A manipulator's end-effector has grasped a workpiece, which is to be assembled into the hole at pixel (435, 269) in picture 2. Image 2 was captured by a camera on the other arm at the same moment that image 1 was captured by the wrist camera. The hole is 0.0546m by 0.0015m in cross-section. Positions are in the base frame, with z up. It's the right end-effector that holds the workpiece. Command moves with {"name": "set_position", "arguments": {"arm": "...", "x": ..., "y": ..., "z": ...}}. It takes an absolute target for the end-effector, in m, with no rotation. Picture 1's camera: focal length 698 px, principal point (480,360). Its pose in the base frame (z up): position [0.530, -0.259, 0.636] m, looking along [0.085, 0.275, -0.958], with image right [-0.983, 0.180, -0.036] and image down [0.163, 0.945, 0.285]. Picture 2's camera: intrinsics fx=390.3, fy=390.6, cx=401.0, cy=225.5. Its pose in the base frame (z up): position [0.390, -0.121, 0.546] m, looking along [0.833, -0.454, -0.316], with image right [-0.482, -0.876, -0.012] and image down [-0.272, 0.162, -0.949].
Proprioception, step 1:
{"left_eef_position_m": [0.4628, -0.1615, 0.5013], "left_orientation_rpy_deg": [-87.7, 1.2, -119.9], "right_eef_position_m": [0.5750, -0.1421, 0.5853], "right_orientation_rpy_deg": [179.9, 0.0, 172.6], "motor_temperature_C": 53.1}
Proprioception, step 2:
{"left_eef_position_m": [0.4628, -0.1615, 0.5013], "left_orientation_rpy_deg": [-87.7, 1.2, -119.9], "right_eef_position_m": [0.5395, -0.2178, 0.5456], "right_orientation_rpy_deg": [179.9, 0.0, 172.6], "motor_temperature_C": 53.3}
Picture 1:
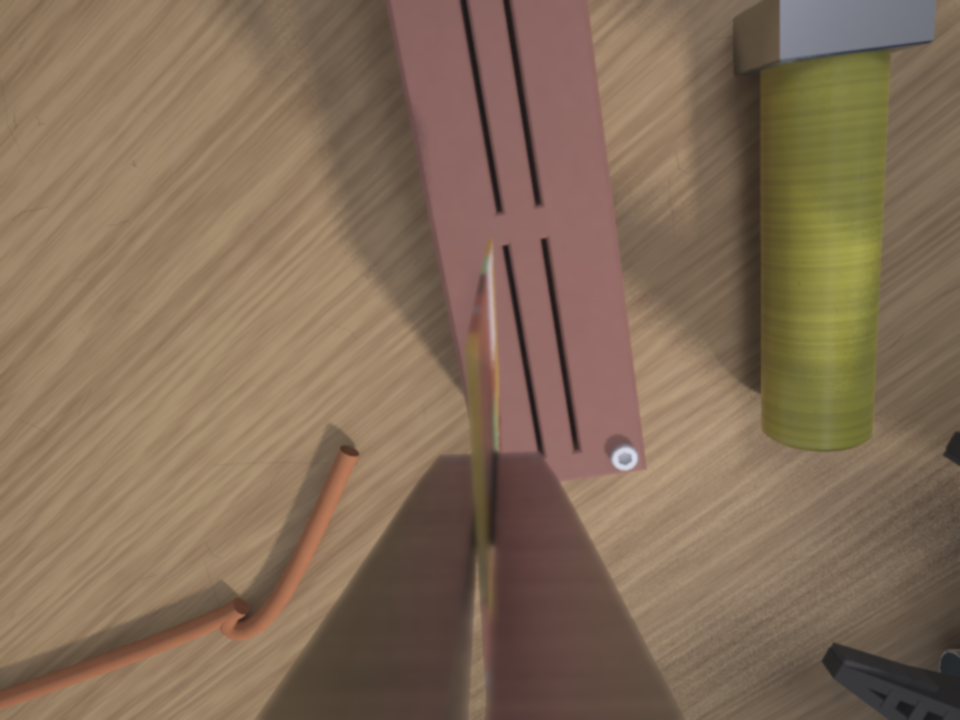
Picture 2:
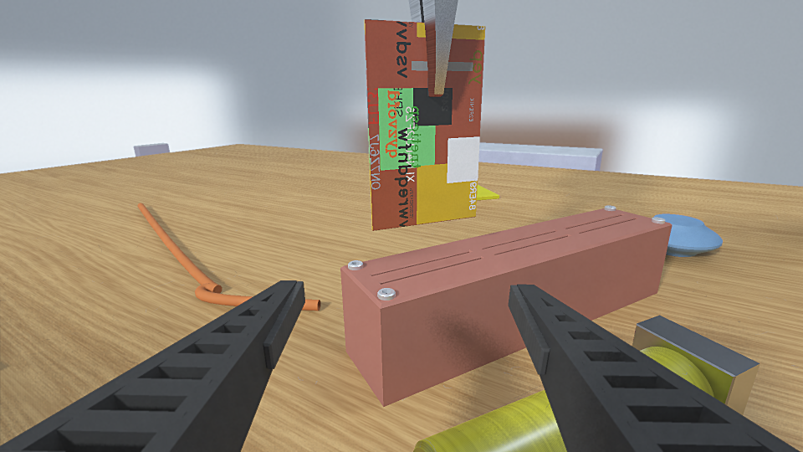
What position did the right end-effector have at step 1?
[0.5750, -0.1421, 0.5853]

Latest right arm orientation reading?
[179.9, 0.0, 172.6]
